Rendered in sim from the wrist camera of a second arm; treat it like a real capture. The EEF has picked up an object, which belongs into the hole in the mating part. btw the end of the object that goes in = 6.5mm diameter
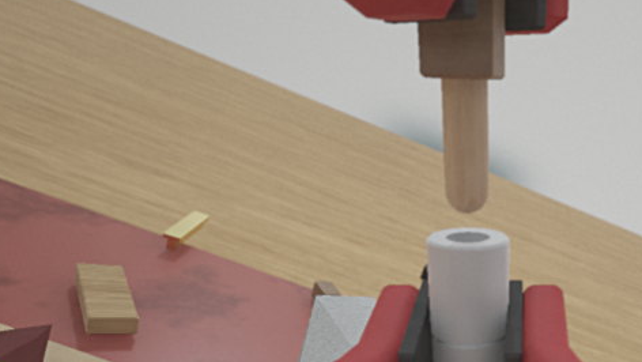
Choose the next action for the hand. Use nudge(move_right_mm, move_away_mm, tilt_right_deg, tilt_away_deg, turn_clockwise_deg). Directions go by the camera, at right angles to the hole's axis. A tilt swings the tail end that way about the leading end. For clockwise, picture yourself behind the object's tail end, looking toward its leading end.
nudge(0.0, 0.0, 0, 0, 0)
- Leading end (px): (467, 212)
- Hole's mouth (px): (468, 237)
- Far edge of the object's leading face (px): (467, 210)
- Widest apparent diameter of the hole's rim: 45 px
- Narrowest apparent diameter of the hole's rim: 11 px
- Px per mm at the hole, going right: 6.6
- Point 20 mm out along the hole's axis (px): (464, 95)
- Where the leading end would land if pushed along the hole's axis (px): (468, 237)
